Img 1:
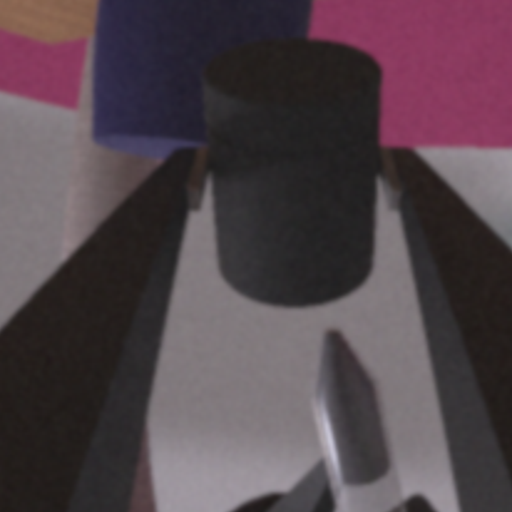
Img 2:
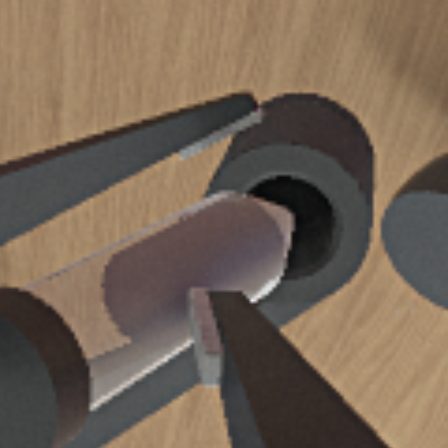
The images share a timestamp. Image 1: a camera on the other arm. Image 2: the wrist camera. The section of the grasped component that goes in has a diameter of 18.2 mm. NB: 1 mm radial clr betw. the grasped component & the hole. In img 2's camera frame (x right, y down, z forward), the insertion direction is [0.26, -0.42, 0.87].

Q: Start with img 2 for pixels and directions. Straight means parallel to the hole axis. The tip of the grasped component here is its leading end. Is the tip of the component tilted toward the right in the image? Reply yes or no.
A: yes
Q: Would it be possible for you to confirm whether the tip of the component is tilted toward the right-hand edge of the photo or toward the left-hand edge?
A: It is tilted toward the right-hand edge.
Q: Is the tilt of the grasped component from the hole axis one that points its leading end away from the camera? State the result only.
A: no
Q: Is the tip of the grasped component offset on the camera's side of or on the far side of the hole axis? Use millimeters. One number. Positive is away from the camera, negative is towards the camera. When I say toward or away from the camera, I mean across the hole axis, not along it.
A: -10.8
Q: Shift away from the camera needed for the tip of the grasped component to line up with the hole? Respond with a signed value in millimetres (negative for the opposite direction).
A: 10.8
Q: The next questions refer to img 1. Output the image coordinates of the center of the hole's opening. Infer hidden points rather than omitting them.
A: x=296, y=259
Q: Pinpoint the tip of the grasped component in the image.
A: x=331, y=330
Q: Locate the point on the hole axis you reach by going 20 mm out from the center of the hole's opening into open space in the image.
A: x=297, y=327
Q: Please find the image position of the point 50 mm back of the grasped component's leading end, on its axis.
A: x=367, y=490
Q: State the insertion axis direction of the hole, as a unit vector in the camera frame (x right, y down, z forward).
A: [-0.02, -0.87, -0.49]
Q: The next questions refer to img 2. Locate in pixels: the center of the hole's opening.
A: x=285, y=226
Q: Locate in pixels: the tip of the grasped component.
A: x=282, y=219
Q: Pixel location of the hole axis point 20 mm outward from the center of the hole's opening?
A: x=275, y=262
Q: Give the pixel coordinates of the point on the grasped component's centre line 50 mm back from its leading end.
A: x=116, y=314
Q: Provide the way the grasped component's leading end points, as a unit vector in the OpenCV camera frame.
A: [0.61, -0.34, 0.72]
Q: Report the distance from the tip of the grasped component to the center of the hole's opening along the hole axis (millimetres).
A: 27.3 mm
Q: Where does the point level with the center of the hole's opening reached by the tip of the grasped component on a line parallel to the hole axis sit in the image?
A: x=294, y=175
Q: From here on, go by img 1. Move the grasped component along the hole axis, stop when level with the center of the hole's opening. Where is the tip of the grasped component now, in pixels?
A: x=332, y=241
